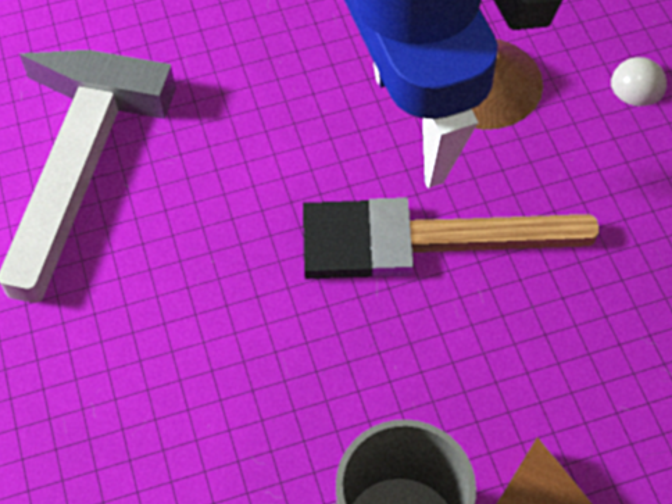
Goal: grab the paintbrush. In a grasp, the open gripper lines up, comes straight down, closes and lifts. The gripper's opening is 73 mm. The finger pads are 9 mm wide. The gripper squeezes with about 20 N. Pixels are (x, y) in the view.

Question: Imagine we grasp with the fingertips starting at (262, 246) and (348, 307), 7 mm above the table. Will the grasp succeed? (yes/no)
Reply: no
